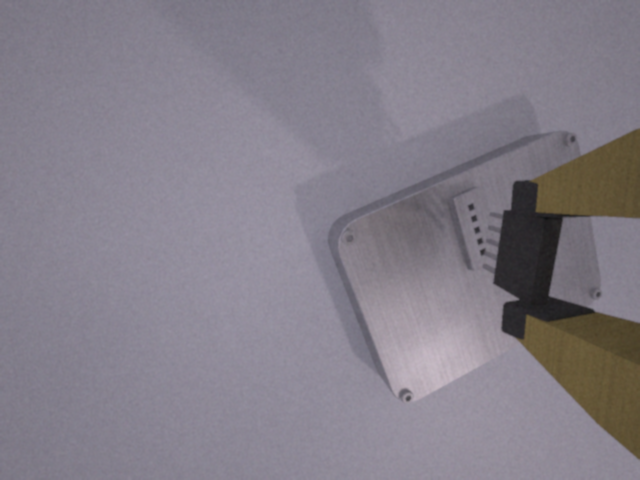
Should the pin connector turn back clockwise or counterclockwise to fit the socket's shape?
counterclockwise
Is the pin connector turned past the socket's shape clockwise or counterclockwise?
clockwise
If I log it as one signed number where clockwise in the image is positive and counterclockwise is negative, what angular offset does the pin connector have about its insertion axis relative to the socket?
22°
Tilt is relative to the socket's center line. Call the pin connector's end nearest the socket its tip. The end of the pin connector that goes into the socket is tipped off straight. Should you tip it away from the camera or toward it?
toward
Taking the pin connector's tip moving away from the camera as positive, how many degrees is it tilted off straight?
8°
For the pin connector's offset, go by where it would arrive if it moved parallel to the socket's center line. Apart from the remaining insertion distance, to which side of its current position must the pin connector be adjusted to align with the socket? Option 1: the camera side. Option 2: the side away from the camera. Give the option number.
2
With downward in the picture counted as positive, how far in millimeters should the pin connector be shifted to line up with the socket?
-3.1 mm
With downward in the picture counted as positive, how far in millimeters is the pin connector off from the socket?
+3.1 mm
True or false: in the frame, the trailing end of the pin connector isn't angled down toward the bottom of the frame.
False
